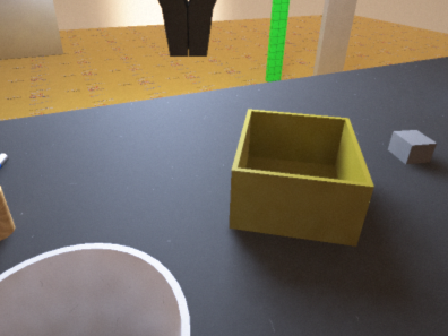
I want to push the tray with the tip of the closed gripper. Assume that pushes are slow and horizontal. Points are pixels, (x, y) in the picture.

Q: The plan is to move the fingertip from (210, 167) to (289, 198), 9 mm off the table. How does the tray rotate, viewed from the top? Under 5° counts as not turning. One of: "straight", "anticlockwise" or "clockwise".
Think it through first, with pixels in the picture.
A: In the picture, it goes mostly right.
The center of mass is at (293, 173). Projected to the push's height, it's at (291, 185).
The push's line passes below the center of mass.
Pushing right, below the center of mass, turns it counterclockwise.
Answer: anticlockwise
